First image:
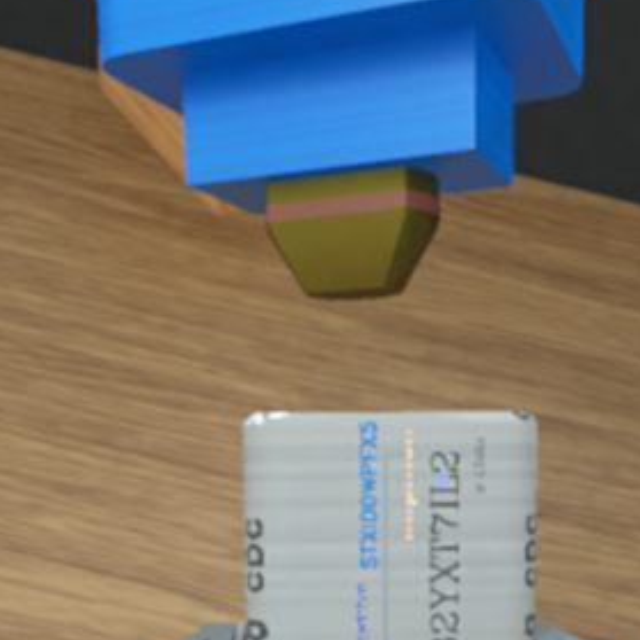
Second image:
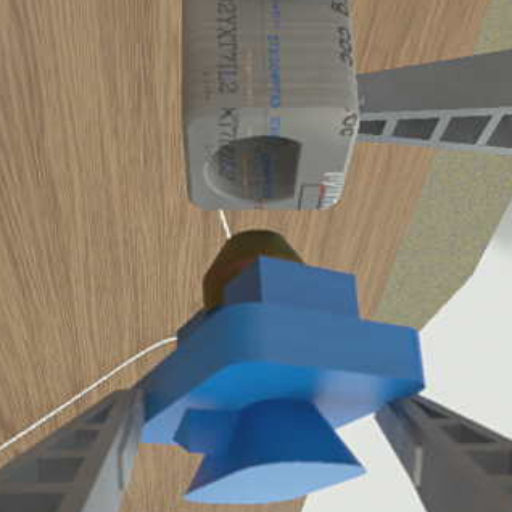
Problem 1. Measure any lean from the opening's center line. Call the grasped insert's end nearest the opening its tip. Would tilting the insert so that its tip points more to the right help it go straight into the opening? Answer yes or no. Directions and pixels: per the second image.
yes
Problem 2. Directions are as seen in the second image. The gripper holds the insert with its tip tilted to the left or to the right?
The tip is tilted to the left.
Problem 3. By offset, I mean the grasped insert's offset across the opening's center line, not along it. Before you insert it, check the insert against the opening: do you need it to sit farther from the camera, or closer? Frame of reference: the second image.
Closer
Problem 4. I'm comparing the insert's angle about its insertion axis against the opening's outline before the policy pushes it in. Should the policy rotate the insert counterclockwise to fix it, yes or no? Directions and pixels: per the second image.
Yes.
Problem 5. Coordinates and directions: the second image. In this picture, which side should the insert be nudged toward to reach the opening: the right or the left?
It should be nudged toward the right.
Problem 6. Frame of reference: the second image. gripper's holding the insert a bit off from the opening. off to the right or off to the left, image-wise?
to the left
